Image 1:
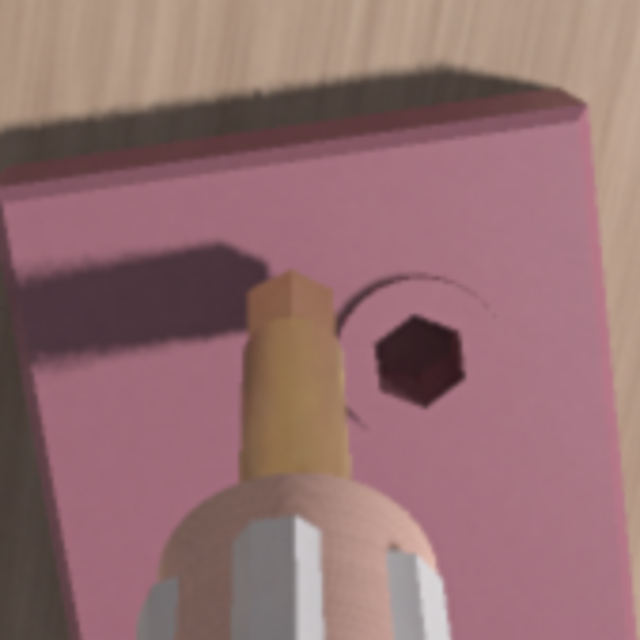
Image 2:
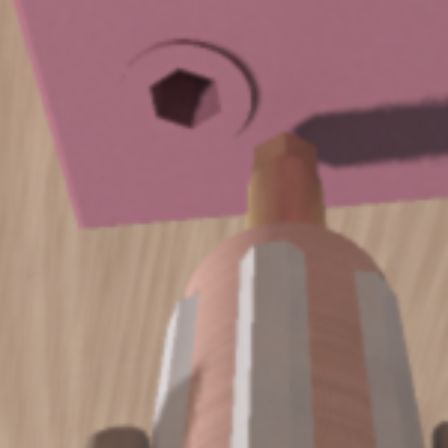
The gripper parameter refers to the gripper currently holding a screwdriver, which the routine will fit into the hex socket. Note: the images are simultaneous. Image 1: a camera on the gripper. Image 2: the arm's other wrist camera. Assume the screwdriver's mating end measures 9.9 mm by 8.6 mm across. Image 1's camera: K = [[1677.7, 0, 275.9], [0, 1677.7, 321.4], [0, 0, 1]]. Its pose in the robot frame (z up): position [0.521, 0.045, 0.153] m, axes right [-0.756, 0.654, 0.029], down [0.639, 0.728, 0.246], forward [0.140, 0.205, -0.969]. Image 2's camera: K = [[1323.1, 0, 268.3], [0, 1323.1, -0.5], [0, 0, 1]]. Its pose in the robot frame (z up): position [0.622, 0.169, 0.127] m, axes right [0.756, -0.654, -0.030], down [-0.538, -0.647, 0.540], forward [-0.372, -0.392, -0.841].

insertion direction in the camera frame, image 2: [0.03, -0.54, 0.84]
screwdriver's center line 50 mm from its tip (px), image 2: (289, 350)
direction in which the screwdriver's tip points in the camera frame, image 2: [0.00, -0.27, 0.96]
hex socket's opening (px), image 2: (185, 98)
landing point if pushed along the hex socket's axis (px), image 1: (289, 297)

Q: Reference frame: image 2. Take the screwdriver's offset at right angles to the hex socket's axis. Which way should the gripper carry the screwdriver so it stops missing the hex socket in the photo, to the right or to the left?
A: It should carry it to the left.

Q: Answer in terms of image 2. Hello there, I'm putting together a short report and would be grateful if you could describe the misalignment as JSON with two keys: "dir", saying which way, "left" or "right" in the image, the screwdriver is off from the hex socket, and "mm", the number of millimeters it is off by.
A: {"dir": "right", "mm": 14}

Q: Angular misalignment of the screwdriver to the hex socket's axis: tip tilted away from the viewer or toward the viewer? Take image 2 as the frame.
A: away

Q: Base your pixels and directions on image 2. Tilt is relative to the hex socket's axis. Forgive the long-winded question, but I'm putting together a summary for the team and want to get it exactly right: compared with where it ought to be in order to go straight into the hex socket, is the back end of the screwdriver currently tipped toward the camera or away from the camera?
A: Toward
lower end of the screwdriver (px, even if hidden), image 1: (291, 307)
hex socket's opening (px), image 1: (419, 361)
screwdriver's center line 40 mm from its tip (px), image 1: (296, 556)
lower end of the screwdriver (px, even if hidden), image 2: (285, 162)

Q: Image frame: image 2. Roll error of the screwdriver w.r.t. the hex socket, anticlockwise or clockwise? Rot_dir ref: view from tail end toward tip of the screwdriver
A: clockwise

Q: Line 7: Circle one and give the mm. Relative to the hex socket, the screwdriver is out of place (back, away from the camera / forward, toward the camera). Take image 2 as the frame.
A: Back, away from the camera, 6 mm
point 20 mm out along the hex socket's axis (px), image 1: (443, 417)
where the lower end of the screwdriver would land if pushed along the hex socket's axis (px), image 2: (285, 141)
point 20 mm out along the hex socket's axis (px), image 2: (172, 194)
